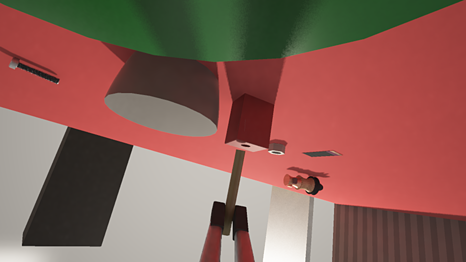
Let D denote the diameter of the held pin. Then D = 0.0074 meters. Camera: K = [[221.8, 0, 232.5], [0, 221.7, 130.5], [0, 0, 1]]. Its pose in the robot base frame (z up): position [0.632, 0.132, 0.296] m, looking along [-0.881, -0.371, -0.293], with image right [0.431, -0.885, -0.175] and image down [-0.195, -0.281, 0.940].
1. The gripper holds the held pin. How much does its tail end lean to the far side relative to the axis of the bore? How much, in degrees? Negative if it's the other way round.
+11
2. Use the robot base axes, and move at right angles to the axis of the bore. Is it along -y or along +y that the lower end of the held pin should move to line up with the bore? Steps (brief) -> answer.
Move right ≈ 3.1 mm, along [0.44, -0.90, 0.00]
Move to the far side ≈ 2.4 mm, along [-0.90, -0.44, 0.00]
y: 3.1 × -0.9 + 2.4 × -0.44 = -3.8 mm
So: -y
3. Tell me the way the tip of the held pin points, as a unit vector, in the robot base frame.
[0.18, 0.06, -0.98]
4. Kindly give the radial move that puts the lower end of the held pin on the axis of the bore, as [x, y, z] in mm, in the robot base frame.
[-0.8, -3.9, 0.0]
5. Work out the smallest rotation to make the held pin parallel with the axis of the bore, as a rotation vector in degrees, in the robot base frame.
[-4, 10, 0]
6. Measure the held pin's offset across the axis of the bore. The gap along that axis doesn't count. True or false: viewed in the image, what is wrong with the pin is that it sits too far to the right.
False
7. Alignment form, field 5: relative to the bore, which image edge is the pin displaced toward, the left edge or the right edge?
Left edge
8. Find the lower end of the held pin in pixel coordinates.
(240, 150)
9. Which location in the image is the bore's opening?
(245, 145)
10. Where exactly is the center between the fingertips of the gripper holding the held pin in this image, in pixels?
(229, 209)
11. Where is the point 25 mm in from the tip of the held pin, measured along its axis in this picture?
(234, 182)
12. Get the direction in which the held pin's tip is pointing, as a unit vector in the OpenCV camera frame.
[0.19, -0.98, 0.11]
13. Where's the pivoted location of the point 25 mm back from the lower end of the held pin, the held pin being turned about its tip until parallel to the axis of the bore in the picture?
(235, 183)
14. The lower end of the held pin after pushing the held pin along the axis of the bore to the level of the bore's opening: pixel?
(241, 144)
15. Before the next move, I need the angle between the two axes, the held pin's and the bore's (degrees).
11 deg
